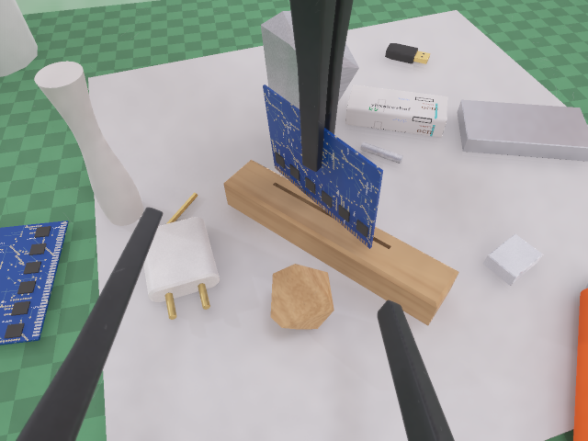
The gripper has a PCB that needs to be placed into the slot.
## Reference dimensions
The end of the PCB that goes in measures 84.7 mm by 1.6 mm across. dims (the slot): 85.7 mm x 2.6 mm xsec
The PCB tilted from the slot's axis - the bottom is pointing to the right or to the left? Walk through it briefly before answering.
Bottom at (319, 205)
30 mm back along its center line: (318, 172)
If it were straight, that would be at (321, 170)
The difference has a component of 2.2 px to the left
At about 1.8 px/mm, that's 2.2 / 1.8 = 1.2 mm
Its top leans asin(1.2 / 30) = 2° that way, so its bottom points to the right
=> Right
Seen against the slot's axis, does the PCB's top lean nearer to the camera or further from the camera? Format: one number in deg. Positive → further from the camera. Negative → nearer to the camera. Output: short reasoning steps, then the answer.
If it were straight, the PCB would be seen about 41° from end-on
It's seen about 37° from end-on
Its top leans 41 - 37 = 4° nearer to the camera, so its bottom points further from the camera
=> -4
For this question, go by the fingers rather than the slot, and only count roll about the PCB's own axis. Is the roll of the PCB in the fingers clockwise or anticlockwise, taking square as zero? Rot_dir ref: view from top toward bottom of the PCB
Clockwise
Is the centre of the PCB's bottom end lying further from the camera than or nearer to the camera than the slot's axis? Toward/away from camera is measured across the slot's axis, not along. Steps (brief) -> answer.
Bottom at (319, 205), slot at (328, 213)
Gap along the axis ≈ 3.4 mm
Pushed straight in, it lands at (319, 208)
Its miss has a component of 4.5 px further from the camera
Scale that way ≈ 1.25 px/mm
Offset = 4.5 / 1.25 = 3.6 mm
=> Further
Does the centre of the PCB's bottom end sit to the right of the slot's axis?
No
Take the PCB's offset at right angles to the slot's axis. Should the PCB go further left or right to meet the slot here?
right
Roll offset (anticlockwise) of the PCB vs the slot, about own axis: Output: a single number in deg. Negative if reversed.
-12
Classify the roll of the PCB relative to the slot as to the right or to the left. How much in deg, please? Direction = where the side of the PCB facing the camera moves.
Left, 12°
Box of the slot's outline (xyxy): [273, 182, 389, 248]
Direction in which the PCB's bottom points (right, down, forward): [0.06, 0.57, 0.82]
